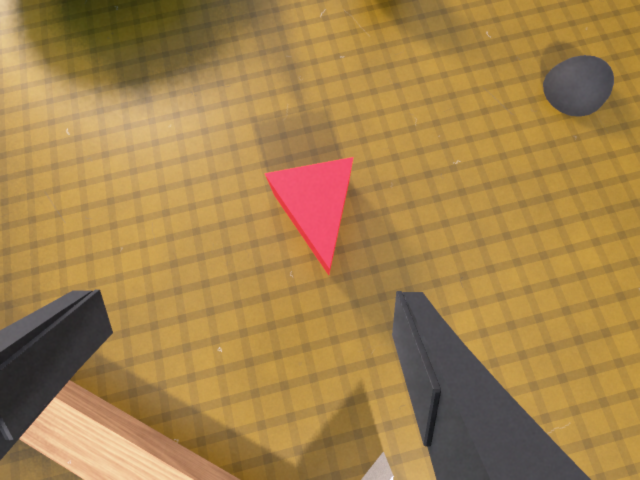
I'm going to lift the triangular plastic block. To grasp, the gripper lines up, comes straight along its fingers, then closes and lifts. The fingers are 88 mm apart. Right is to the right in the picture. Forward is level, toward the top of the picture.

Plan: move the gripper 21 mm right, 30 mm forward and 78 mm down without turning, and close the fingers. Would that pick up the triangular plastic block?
Yes.

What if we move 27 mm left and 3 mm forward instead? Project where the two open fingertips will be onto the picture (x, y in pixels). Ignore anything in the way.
(23, 301) and (304, 302)

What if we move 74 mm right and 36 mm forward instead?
(347, 199) and (619, 199)

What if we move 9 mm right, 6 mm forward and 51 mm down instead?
(201, 298) and (391, 299)

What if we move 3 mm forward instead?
(108, 302) and (393, 303)
